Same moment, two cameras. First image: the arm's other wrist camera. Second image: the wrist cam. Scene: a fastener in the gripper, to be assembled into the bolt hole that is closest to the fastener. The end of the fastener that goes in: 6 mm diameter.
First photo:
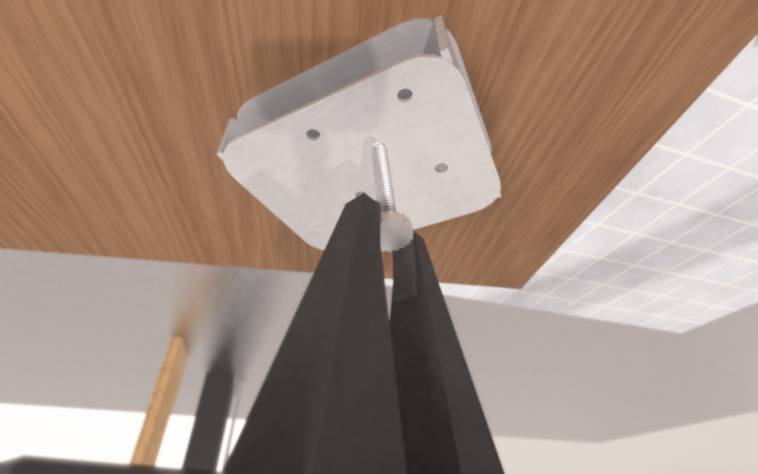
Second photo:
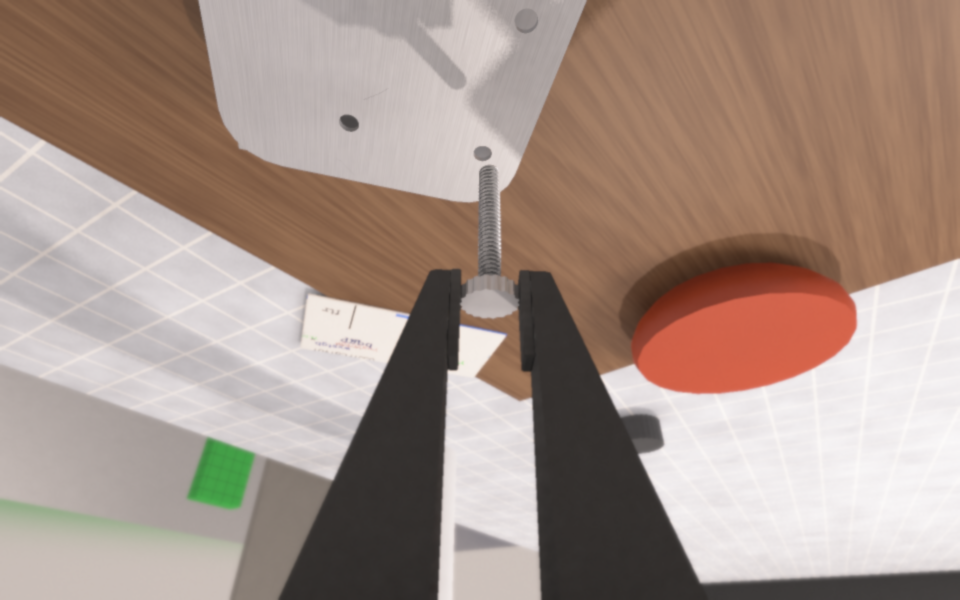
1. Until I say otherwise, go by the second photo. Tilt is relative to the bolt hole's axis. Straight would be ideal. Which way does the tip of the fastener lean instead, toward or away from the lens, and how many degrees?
Toward the lens, 6°

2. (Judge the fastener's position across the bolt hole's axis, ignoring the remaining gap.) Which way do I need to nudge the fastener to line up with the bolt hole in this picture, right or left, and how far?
Left, 2.0 mm

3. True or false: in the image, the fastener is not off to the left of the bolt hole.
True

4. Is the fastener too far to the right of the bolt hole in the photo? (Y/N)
Y

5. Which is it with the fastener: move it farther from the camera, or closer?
Move it farther from the camera, 11.9 mm.

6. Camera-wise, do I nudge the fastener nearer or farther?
farther

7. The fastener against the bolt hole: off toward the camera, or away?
toward the camera
